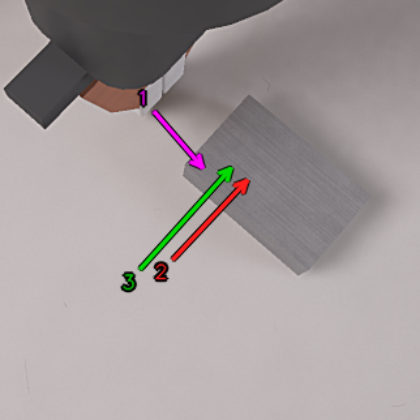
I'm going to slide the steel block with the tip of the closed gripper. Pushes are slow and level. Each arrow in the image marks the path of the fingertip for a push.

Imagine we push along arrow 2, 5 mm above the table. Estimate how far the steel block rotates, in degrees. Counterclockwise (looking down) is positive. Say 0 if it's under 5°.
-30
